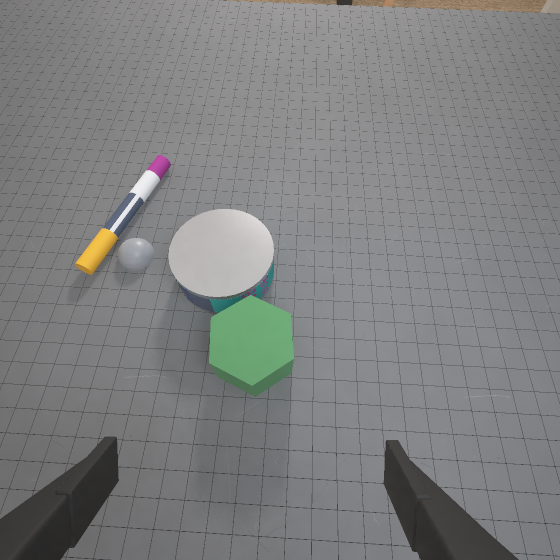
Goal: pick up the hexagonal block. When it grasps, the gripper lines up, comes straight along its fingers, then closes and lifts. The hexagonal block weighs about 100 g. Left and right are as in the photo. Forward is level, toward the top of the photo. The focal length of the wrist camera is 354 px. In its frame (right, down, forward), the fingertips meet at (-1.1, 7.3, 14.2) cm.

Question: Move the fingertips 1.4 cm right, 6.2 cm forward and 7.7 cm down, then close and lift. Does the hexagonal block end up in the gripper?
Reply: No
